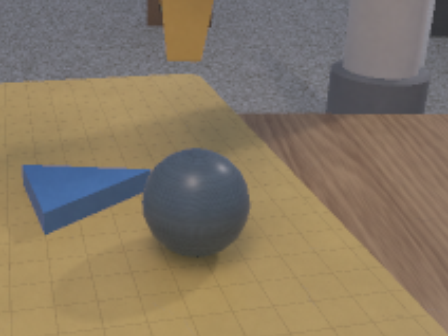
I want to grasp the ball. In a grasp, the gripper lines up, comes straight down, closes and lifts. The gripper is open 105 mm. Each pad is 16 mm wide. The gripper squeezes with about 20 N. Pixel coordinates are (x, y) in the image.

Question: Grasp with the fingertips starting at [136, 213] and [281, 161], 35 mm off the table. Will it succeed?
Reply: Yes
